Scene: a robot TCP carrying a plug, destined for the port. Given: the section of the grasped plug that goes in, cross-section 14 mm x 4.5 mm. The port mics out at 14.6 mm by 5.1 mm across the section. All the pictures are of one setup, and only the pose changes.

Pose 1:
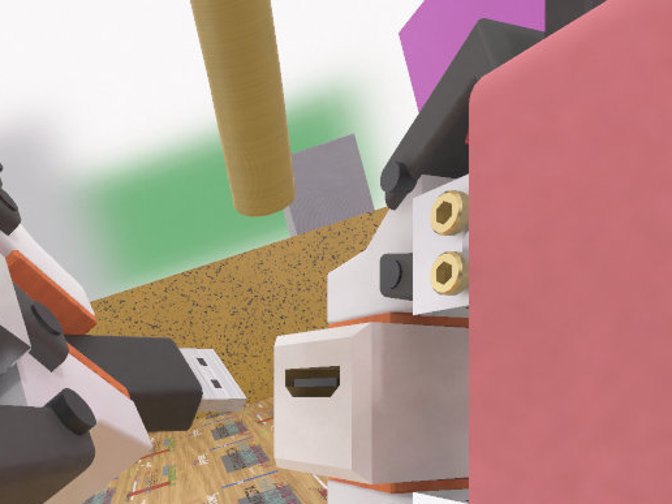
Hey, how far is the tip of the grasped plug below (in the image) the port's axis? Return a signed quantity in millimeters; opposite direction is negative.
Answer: 0
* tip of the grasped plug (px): (226, 383)
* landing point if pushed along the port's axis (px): (280, 383)

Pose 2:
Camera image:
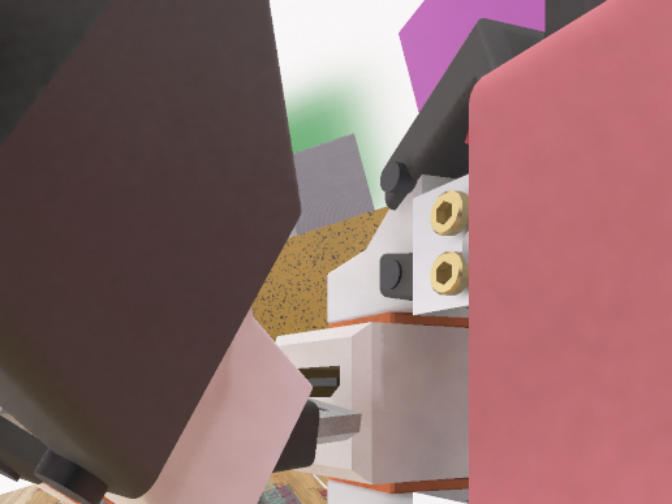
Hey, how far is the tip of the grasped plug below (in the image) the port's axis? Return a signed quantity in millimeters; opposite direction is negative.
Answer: 5
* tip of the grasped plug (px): (324, 416)
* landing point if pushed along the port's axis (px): (354, 416)

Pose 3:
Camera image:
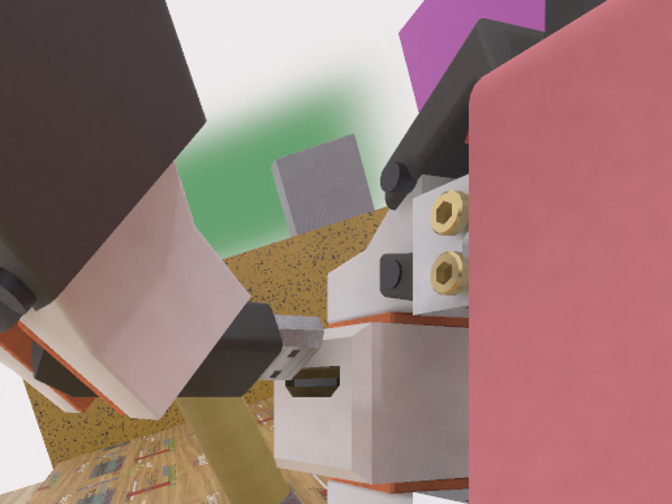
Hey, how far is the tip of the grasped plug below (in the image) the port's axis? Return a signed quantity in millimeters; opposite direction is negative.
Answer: -5
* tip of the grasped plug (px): (302, 353)
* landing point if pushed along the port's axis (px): (311, 353)

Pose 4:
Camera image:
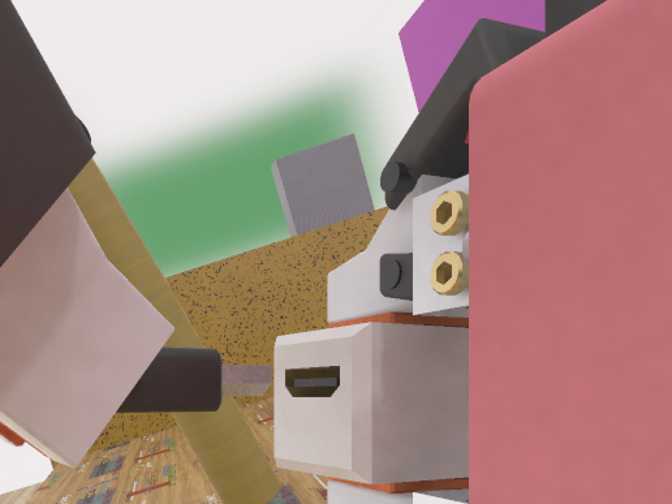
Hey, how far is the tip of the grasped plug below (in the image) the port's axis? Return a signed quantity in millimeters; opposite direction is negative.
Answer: 0
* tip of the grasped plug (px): (247, 381)
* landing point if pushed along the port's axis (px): (310, 382)

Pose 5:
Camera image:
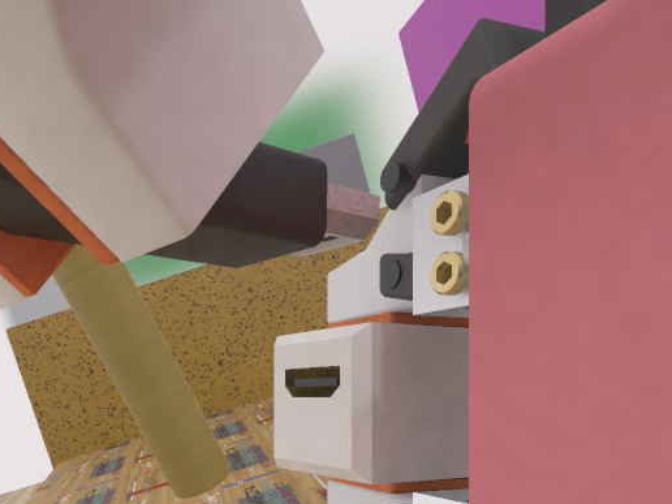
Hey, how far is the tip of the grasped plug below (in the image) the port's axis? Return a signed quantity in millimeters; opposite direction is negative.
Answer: -21
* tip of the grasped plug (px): (333, 230)
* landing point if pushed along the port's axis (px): (432, 244)

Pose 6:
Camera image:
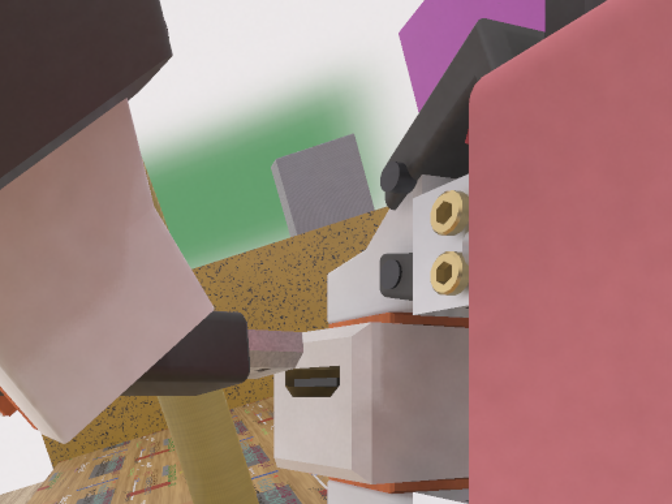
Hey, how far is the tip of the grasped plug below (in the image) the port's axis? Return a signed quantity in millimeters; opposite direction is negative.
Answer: -4
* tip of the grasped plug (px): (274, 358)
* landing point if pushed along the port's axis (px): (356, 360)

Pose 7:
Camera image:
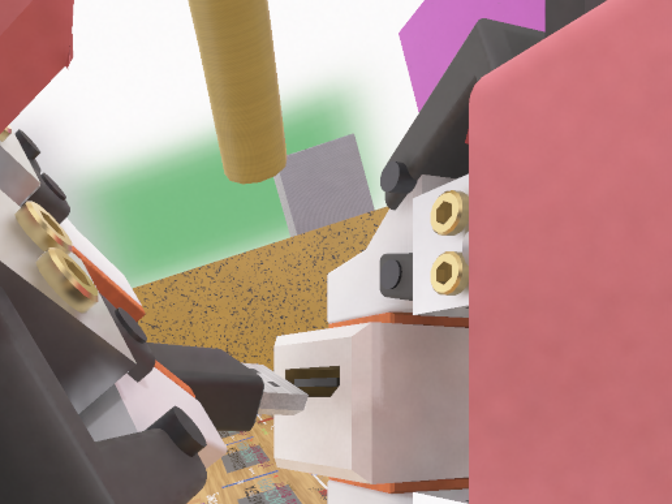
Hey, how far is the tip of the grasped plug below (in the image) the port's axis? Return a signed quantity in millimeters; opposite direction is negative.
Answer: 2
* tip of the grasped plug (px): (281, 391)
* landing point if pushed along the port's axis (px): (305, 391)

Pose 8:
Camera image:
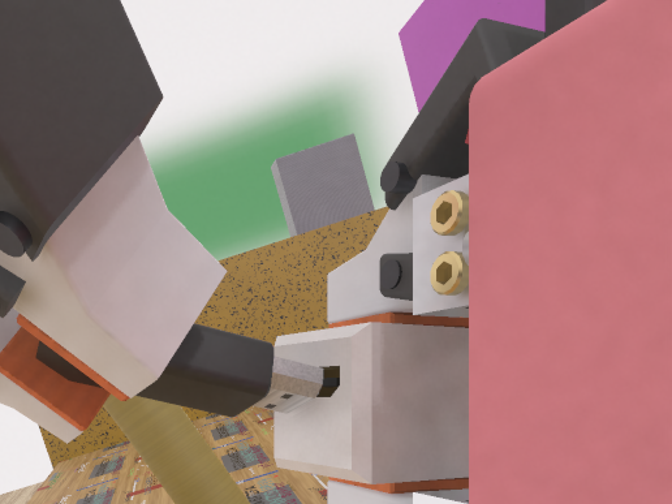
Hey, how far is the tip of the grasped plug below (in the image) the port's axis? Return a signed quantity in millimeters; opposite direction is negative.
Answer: 2
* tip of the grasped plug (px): (302, 394)
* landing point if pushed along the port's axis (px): (310, 394)
